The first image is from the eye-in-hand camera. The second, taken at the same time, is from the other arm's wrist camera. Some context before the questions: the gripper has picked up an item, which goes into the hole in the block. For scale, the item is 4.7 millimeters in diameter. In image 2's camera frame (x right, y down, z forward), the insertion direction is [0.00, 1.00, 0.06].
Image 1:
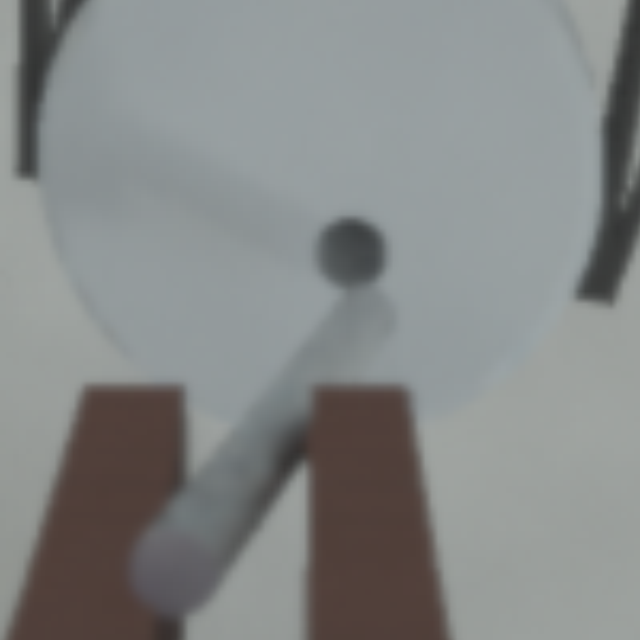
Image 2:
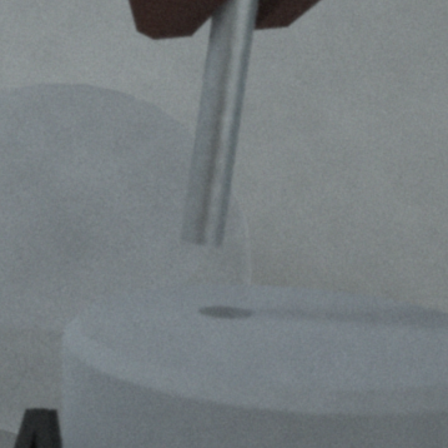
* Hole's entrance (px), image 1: (351, 254)
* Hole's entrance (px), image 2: (225, 312)
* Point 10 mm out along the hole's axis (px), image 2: (226, 223)
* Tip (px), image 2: (201, 242)
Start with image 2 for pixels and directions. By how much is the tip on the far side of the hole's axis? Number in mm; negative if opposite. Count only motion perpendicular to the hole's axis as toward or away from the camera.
2
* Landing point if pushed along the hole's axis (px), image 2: (200, 308)
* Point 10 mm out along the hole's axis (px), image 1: (338, 292)
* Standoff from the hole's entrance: 8 mm
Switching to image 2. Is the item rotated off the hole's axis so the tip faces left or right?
Left
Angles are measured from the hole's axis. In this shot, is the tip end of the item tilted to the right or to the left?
It's tilted to the left.
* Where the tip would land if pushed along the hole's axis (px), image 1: (374, 285)
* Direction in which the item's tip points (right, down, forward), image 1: [0.23, -0.07, 0.97]
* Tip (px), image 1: (366, 315)
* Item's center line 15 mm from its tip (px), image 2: (220, 110)
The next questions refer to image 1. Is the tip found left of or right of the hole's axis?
Right
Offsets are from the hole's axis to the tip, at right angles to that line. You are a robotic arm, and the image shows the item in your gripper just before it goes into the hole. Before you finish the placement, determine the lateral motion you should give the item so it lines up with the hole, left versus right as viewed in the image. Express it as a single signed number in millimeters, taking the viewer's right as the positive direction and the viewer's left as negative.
-3 mm
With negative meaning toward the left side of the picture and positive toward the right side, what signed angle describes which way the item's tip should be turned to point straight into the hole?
-7°
